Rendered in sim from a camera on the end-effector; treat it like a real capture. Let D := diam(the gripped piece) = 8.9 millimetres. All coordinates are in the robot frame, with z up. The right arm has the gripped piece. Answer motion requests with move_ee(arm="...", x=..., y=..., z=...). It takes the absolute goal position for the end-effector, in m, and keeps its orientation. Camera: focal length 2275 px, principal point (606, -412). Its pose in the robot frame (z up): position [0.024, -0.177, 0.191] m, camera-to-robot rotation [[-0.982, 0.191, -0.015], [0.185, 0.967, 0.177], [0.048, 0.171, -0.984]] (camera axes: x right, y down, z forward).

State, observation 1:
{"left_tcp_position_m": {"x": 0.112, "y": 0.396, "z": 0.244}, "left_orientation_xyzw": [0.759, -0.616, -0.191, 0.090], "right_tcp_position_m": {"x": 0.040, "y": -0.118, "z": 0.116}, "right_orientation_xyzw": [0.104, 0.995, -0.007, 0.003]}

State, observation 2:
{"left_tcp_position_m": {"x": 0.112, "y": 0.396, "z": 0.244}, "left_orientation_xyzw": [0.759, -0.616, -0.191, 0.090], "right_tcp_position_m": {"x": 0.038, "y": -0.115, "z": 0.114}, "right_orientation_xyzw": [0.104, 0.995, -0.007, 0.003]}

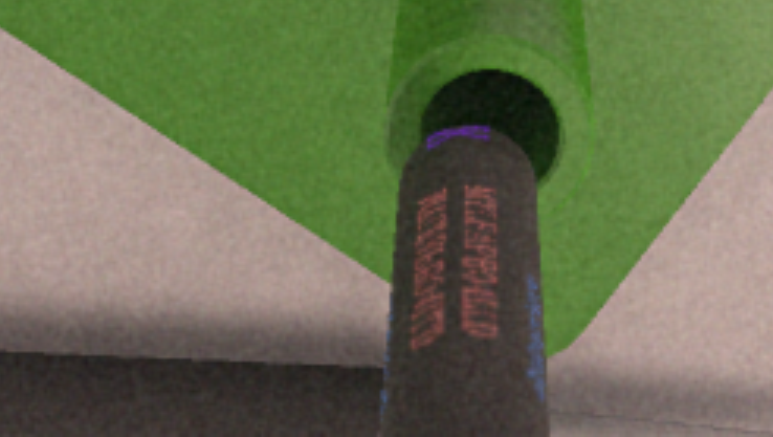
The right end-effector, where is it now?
{"x": 0.038, "y": -0.115, "z": 0.114}
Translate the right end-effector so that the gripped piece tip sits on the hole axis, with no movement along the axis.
move_ee(arm="right", x=0.036, y=-0.116, z=0.114)
